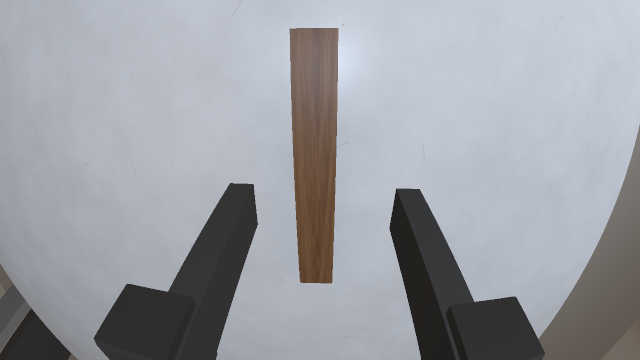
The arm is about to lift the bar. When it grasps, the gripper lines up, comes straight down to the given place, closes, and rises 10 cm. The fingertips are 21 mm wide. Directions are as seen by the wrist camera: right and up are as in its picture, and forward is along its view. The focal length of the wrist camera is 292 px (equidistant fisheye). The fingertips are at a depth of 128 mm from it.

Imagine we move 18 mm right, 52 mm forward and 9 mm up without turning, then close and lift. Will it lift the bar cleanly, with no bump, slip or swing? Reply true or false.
false

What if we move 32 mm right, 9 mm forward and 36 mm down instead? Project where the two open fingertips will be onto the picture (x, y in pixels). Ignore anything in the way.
(327, 276) and (445, 274)

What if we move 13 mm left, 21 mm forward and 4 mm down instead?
(240, 208) and (357, 212)

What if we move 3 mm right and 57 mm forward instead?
(279, 197) and (374, 200)

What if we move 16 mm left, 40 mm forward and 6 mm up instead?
(245, 189) and (349, 192)

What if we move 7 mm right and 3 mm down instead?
(271, 211) and (407, 215)

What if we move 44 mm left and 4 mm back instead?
(165, 203) and (293, 210)
